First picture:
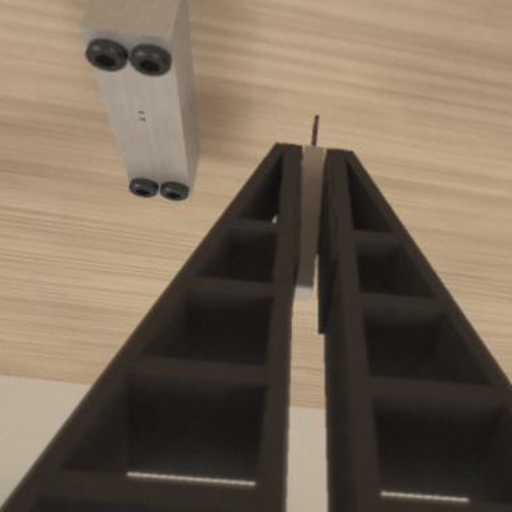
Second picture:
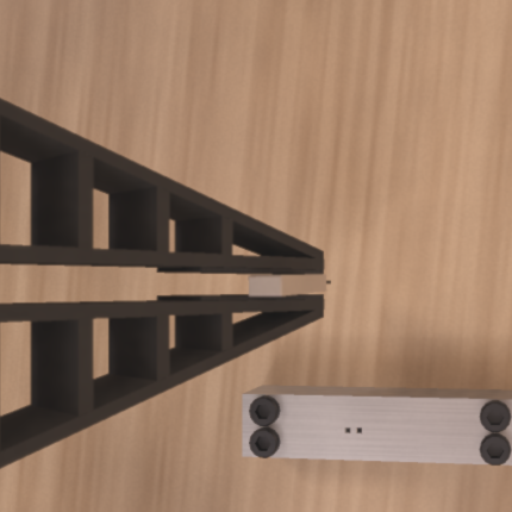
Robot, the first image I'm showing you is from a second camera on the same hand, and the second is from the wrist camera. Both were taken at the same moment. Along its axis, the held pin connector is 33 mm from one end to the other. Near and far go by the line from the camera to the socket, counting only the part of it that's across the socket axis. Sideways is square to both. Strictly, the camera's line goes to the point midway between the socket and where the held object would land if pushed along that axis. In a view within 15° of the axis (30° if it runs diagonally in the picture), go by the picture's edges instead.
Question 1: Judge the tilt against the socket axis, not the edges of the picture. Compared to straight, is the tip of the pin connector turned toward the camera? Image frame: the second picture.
Yes
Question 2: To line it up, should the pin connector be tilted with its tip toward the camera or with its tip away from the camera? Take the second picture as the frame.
Tilt it 3° with its tip away from the camera.
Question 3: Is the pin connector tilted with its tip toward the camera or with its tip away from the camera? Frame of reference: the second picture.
It's tilted 3° with its tip toward the camera.
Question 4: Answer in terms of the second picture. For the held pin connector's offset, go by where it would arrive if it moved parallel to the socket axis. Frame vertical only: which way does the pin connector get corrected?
Toward the bottom
